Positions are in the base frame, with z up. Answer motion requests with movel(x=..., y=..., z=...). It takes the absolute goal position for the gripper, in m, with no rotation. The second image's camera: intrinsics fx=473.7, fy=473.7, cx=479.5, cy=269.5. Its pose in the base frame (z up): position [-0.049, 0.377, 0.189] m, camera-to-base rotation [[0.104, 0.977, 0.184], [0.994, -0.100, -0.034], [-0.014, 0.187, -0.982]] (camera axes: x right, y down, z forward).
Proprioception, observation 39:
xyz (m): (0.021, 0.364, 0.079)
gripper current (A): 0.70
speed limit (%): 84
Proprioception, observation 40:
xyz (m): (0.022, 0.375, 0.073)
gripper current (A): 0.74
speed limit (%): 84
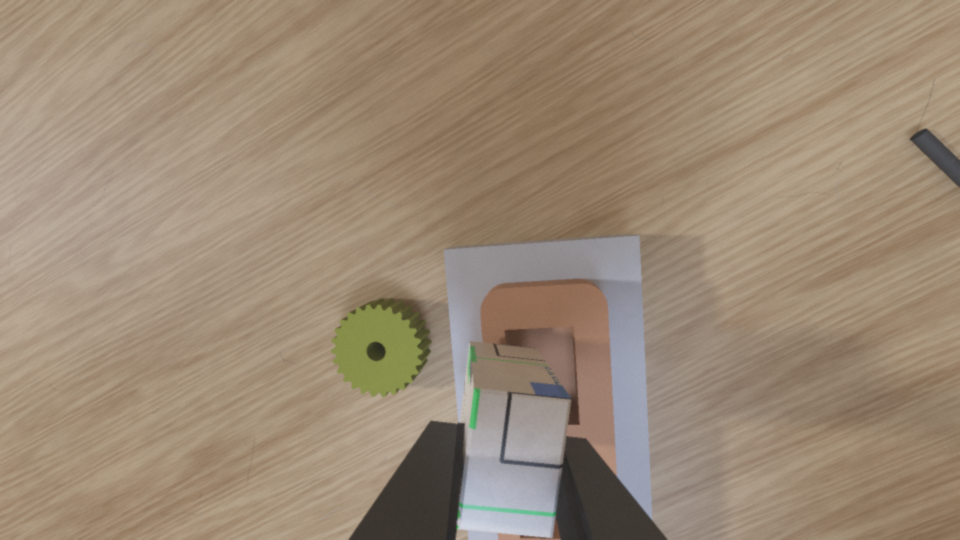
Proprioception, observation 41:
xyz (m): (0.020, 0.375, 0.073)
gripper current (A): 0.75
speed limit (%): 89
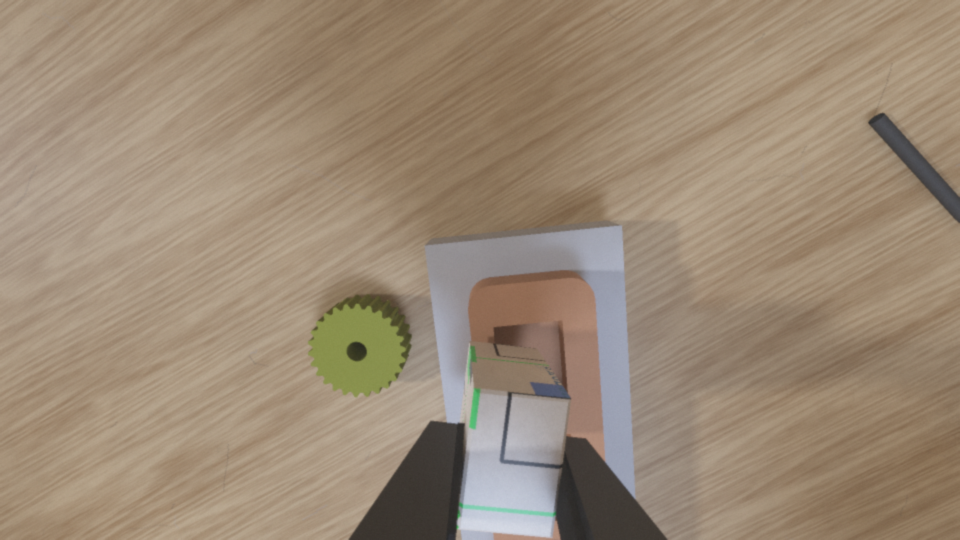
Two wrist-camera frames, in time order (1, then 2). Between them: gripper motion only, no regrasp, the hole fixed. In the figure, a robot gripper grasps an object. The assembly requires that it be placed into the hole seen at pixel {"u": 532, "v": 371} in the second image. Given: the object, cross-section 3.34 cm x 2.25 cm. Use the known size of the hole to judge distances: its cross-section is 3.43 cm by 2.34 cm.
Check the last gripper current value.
0.75 A
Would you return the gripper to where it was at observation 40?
movel(x=0.022, y=0.375, z=0.073)
